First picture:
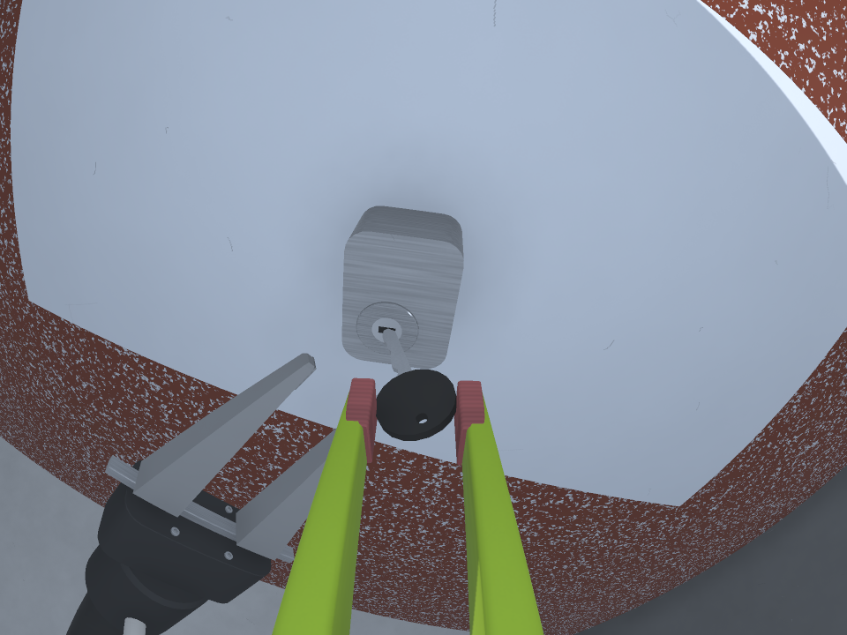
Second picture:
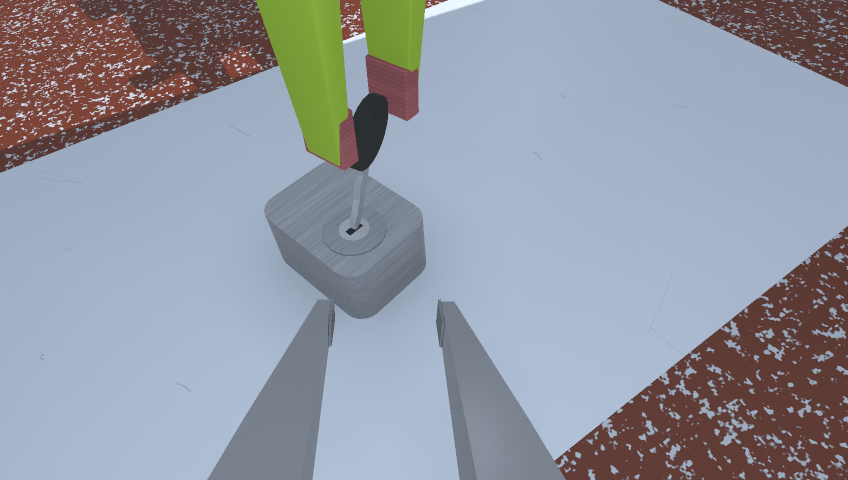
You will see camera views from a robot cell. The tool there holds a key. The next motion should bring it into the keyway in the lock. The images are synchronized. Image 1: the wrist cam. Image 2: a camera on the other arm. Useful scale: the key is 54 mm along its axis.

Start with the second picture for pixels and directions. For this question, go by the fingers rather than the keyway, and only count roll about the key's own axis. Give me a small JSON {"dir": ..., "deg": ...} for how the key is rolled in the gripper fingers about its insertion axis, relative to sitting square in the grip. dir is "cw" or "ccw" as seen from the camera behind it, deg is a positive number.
{"dir": "ccw", "deg": 15}
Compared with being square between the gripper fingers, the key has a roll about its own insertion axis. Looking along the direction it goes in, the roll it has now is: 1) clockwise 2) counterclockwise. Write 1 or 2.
2
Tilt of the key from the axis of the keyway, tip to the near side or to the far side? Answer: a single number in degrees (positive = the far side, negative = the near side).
-12
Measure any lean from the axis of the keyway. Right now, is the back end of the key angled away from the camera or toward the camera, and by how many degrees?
Away from the camera, 12 degrees
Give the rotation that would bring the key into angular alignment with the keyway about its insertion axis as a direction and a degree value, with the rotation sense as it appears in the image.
clockwise 21 deg
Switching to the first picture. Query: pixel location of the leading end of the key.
(386, 331)
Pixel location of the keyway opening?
(386, 330)
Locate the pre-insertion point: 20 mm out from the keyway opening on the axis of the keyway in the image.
(379, 362)
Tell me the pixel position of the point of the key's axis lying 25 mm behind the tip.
(403, 372)
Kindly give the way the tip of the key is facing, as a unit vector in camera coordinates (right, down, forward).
[-0.30, -0.55, 0.78]
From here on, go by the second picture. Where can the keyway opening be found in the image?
(354, 228)
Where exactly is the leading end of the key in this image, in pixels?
(354, 227)
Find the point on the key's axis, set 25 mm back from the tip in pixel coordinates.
(362, 171)
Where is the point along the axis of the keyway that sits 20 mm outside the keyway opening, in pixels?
(345, 192)
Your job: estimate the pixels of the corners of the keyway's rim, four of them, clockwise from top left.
(345, 231), (357, 221), (363, 225), (350, 235)
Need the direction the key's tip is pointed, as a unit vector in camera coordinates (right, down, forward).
[-0.19, 0.81, 0.56]
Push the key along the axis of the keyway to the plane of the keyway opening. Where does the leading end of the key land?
(354, 228)
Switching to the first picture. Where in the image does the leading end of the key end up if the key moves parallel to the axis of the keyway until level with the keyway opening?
(387, 330)
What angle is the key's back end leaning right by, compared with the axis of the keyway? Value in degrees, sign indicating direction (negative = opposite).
21
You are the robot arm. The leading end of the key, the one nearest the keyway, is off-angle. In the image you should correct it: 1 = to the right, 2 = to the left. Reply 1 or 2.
1
